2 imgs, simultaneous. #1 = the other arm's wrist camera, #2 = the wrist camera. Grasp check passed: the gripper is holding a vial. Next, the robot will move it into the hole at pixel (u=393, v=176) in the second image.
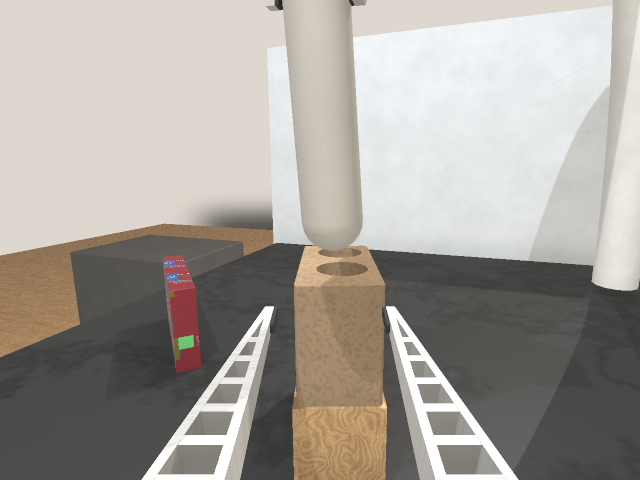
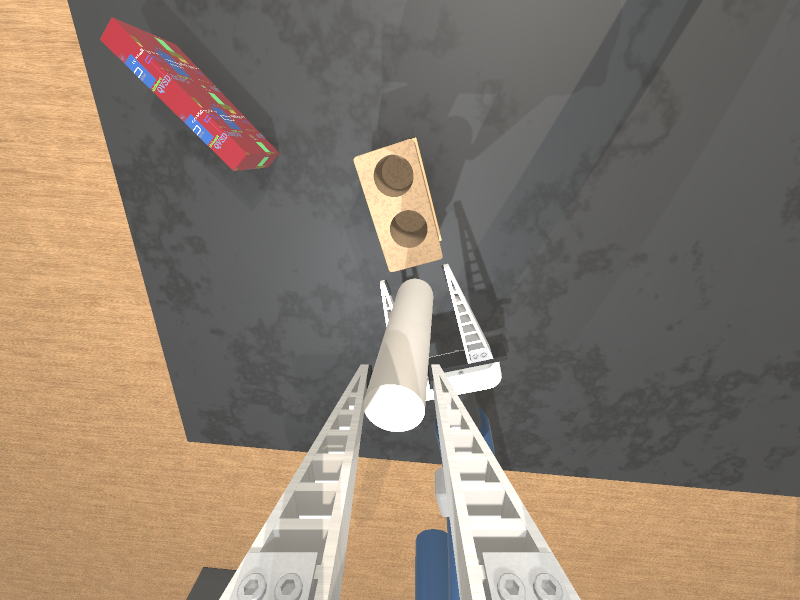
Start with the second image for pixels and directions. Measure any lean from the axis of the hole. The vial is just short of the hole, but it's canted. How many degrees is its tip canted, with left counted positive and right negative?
-4°
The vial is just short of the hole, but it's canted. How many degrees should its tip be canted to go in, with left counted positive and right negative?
+4°
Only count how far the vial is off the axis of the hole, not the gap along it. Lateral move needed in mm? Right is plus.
-18.6 mm
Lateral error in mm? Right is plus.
18.6 mm
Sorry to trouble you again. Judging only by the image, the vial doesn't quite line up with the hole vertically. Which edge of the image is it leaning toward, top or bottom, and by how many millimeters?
Bottom, 80.5 mm
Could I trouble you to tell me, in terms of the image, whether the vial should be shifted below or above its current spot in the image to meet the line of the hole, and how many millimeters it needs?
Above, 80.5 mm
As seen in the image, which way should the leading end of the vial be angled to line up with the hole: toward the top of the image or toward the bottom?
bottom
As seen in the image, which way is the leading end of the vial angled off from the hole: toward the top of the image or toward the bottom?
top
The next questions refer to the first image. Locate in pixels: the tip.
(334, 249)
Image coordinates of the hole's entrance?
(339, 252)
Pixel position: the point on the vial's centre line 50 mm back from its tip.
(326, 132)
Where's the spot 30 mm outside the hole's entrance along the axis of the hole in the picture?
(339, 207)
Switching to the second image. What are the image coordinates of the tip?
(416, 289)
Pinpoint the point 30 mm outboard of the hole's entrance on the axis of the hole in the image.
(390, 179)
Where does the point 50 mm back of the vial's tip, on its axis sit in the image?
(410, 321)
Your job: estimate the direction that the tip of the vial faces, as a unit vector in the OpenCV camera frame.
[0.12, -0.43, 0.89]
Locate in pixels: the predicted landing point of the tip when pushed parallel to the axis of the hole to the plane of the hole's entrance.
(416, 280)
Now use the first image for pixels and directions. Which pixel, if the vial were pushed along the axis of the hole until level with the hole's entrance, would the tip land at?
(334, 293)
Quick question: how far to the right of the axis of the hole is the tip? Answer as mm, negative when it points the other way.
-2.9
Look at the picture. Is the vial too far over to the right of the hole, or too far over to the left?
left
